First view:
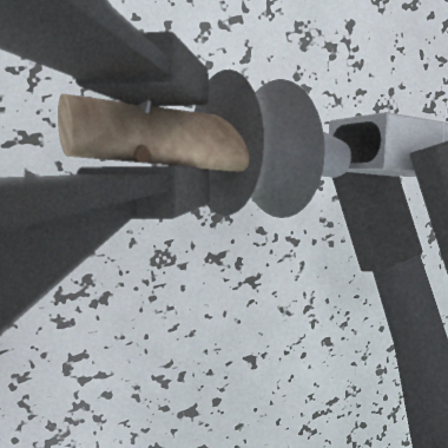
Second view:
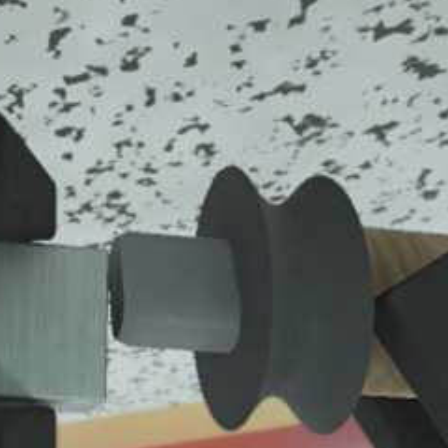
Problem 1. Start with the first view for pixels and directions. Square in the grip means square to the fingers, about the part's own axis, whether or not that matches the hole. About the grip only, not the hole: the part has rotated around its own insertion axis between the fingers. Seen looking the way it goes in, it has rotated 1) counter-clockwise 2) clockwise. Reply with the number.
2
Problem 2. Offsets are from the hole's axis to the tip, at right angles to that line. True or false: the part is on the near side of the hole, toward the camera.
False
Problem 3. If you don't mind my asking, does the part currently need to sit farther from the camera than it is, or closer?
closer
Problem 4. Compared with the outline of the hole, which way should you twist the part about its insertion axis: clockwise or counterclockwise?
Twist it counterclockwise.
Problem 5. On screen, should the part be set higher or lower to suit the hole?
higher
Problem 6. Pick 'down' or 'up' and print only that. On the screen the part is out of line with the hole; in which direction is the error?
down
